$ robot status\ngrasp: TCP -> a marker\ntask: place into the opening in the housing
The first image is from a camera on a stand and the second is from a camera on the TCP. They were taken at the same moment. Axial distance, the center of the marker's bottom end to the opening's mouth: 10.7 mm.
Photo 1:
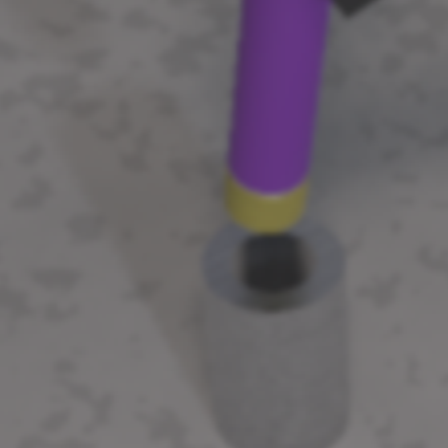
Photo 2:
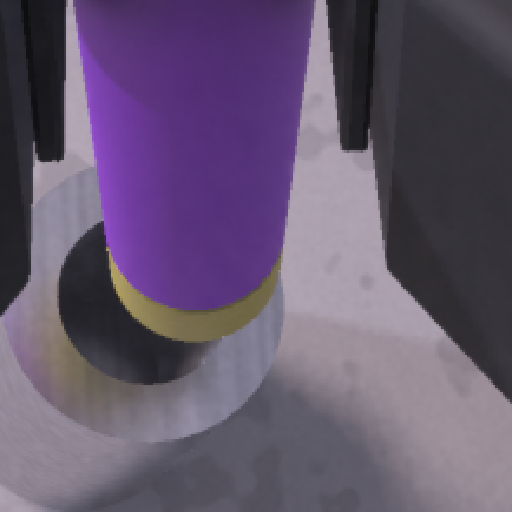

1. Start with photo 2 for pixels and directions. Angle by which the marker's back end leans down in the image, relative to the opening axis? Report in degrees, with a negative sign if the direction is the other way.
0
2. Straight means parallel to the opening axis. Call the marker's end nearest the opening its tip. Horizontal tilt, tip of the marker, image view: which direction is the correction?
Left
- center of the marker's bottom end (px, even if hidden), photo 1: (263, 203)
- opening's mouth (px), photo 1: (273, 261)
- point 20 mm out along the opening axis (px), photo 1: (268, 162)
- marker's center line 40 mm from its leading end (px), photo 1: (283, 28)
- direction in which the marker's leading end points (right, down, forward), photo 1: [-0.13, 0.47, 0.88]
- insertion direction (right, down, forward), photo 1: [-0.01, 0.62, 0.79]
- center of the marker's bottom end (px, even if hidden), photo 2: (195, 260)
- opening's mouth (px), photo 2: (144, 297)
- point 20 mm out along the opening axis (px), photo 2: (199, 226)
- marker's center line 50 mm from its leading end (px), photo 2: (194, 5)
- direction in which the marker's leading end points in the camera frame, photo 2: [-0.01, 0.41, 0.91]
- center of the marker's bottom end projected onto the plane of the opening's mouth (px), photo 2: (166, 296)
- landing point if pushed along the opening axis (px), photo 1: (266, 255)
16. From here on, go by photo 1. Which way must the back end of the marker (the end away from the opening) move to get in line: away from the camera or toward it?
Away from the camera
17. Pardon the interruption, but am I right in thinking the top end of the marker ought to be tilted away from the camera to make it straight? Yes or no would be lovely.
Yes
